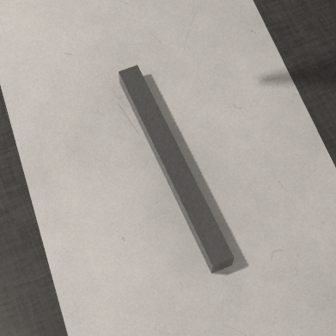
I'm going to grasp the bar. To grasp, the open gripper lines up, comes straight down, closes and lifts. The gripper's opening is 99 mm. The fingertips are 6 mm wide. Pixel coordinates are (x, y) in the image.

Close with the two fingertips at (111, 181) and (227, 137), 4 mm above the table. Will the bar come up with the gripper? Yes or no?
Yes
